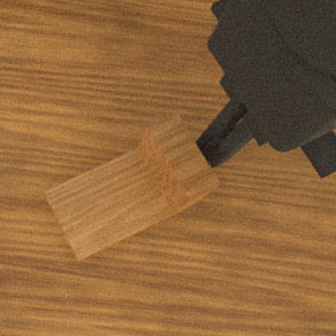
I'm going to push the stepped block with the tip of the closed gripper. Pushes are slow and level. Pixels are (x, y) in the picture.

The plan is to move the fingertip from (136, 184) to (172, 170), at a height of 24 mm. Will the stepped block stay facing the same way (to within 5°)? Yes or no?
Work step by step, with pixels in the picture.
In the picture, it goes mostly right.
The center of mass is at (144, 183). Projected to the push's height, it's at (147, 180).
The push's line passes through the center of mass.
Pushing right, through the center of mass, slides it with almost no turn.
Answer: Yes
